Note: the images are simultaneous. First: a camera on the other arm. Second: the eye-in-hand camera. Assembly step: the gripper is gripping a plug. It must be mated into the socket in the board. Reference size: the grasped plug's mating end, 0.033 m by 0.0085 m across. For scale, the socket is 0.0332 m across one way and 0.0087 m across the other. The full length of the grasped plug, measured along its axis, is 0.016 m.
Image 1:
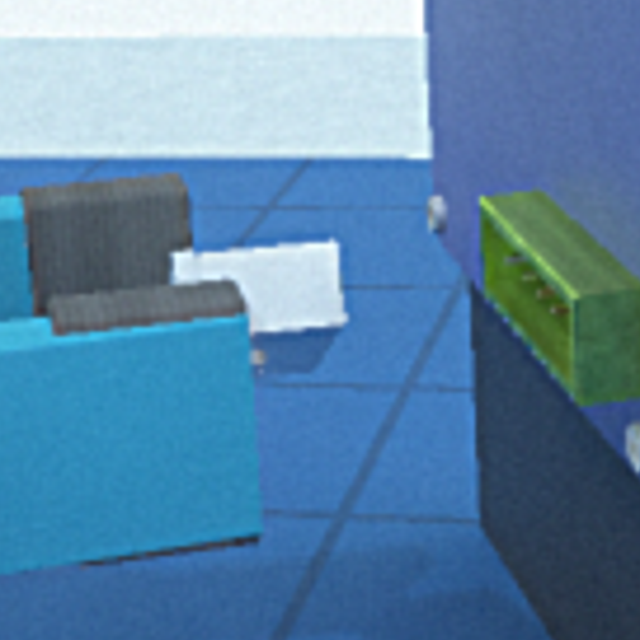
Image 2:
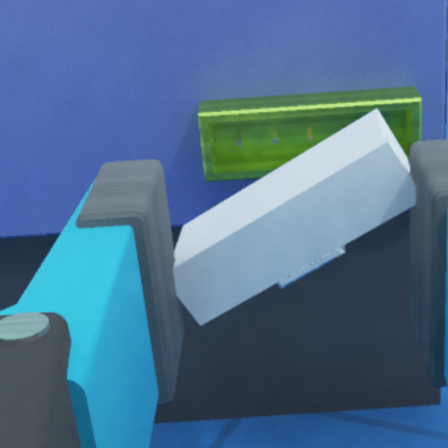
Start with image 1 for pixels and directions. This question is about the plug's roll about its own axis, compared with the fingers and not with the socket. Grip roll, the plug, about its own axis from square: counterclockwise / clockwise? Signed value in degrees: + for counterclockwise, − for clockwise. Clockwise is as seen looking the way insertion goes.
29
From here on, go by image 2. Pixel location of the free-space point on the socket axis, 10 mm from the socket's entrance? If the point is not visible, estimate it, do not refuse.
(314, 162)
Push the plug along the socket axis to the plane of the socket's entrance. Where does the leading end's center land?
(289, 144)
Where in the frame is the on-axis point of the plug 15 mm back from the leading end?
(289, 234)
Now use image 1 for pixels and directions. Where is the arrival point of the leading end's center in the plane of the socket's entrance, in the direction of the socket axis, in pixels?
(515, 286)
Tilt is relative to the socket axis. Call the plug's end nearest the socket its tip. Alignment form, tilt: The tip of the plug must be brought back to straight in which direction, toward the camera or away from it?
The tip must be brought back 3° away from the camera.
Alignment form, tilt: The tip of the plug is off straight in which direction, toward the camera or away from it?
The tip is off straight by 3° toward the camera.
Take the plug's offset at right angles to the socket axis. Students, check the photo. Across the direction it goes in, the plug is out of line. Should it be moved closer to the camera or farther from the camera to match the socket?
Closer
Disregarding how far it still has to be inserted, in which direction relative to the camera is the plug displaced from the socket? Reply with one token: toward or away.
away
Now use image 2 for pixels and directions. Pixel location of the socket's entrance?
(311, 141)
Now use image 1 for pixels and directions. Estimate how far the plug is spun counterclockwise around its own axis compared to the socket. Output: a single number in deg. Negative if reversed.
29
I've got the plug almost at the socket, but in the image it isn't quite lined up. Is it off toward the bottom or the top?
top
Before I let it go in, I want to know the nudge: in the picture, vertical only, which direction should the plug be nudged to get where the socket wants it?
Down
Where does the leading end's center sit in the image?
(325, 310)
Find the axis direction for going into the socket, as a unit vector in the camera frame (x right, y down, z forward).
[0.97, -0.12, 0.19]
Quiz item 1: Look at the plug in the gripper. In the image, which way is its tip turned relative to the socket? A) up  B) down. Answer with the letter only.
B
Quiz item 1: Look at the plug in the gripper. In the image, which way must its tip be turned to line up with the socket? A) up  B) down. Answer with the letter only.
A
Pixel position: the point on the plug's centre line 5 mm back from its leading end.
(279, 315)
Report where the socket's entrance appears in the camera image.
(524, 295)
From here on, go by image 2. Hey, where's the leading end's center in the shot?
(292, 192)
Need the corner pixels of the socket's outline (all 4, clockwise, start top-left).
(208, 122), (412, 108), (412, 160), (213, 173)
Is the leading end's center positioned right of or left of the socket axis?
left
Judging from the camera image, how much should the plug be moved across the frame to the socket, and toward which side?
3.7 mm toward the right
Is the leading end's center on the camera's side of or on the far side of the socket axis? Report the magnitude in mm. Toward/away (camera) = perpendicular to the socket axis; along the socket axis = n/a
far side, 0.1 mm
